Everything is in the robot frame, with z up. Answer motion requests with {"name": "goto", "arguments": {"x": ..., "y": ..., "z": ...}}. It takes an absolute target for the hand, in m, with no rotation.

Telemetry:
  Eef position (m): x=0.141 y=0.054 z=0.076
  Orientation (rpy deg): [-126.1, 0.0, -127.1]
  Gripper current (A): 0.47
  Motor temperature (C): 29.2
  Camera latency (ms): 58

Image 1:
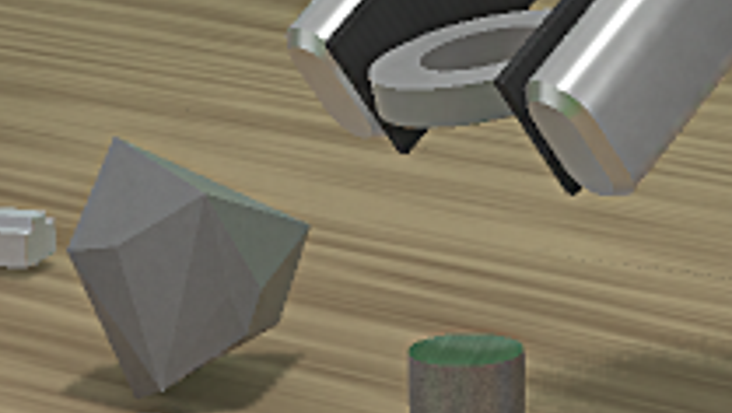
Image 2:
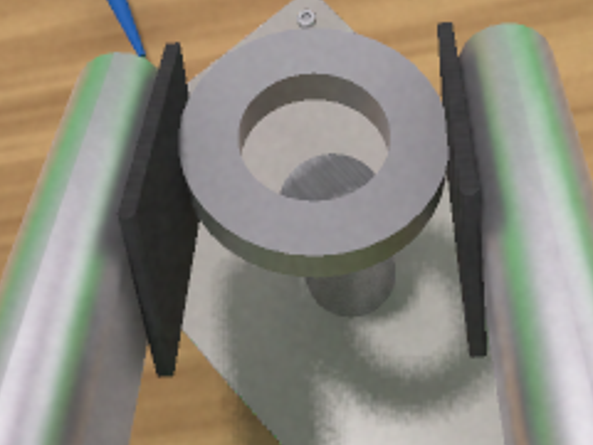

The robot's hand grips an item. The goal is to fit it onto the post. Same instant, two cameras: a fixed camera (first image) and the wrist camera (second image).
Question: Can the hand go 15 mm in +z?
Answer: {"name": "goto", "arguments": {"x": 0.141, "y": 0.054, "z": 0.091}}
